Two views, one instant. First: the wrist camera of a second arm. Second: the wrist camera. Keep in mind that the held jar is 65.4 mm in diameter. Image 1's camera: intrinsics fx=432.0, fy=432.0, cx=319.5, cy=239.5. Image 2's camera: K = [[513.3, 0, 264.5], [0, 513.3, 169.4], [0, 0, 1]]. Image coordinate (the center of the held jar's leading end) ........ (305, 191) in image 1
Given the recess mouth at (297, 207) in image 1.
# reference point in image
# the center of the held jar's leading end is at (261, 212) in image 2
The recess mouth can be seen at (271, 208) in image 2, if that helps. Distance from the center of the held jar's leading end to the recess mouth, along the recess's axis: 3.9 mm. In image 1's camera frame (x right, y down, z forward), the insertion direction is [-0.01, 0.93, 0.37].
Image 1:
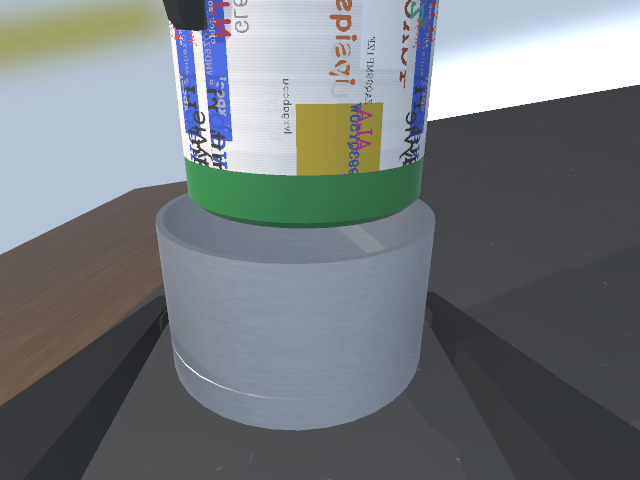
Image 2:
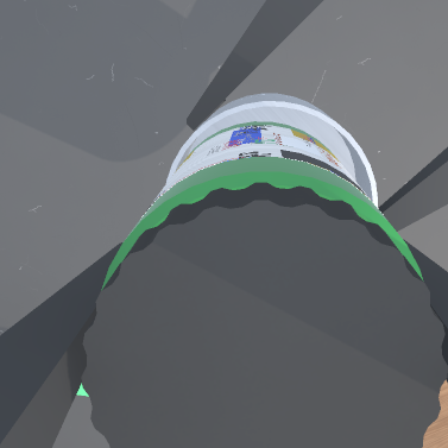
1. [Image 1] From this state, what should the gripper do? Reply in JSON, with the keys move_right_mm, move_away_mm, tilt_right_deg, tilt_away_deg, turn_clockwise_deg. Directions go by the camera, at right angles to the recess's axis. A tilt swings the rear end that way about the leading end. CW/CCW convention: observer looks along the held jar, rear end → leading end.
{"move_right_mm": -2.2, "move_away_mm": -2.8, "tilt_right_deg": 0, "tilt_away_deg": 0, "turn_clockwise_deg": 0}
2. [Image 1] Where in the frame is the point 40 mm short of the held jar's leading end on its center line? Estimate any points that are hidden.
(304, 40)
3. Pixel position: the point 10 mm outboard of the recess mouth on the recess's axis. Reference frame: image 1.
(297, 173)
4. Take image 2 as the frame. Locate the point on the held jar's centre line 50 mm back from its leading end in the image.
(262, 268)
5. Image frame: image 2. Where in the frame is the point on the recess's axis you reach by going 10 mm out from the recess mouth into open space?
(271, 216)
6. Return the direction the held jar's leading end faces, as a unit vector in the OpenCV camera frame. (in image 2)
[-0.01, -0.21, 0.98]
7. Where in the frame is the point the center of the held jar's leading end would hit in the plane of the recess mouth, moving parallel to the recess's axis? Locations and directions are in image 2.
(261, 209)
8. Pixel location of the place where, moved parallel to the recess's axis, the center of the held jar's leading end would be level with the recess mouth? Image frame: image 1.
(305, 204)
